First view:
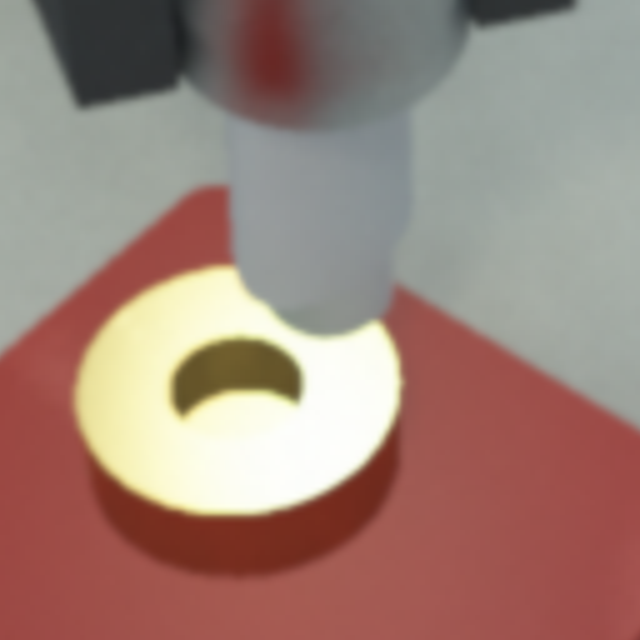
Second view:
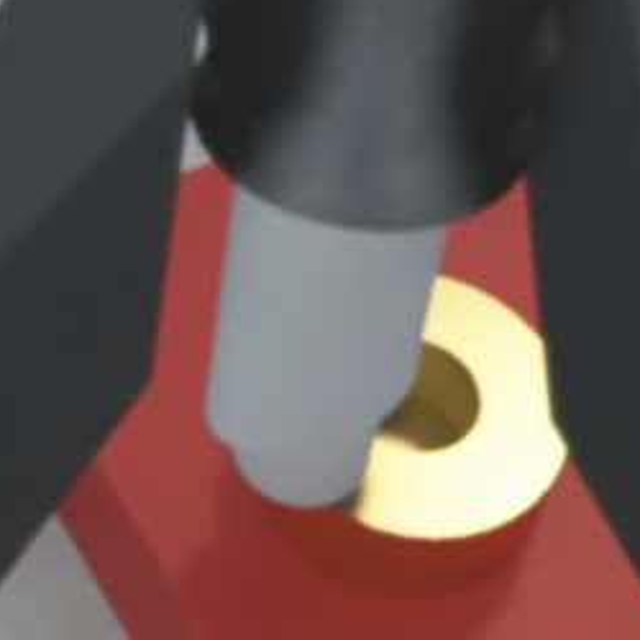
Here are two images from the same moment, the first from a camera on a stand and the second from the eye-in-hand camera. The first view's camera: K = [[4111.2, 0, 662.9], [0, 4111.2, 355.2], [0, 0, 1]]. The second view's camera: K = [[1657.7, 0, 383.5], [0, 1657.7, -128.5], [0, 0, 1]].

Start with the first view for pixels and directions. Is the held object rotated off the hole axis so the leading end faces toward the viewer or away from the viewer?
Away
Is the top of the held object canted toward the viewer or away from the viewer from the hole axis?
Toward
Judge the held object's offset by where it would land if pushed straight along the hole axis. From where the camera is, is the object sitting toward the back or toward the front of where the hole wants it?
back
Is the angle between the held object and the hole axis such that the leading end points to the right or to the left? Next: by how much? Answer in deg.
1.4° left
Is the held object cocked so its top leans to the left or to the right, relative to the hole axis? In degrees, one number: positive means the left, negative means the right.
-1.4
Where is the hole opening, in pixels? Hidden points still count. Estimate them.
[237, 386]
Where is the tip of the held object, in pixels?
[327, 291]
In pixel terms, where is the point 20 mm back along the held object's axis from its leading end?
[320, 121]
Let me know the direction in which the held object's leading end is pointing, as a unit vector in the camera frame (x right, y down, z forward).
[-0.04, 0.60, 0.80]
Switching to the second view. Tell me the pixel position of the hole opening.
[415, 393]
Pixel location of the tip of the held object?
[302, 450]
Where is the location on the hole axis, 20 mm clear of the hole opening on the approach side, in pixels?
[463, 214]
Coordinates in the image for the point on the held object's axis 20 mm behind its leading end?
[337, 247]
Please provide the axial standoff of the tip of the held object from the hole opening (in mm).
0.9
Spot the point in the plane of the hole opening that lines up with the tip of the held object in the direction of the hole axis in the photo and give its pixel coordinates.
[300, 458]
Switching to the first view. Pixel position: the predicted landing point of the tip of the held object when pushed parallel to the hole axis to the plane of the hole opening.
[328, 299]
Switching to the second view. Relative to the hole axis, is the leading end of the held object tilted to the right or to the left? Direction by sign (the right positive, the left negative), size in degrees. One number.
1.6
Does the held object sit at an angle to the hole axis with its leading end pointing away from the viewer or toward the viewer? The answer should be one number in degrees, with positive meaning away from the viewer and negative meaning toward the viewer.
-4.2
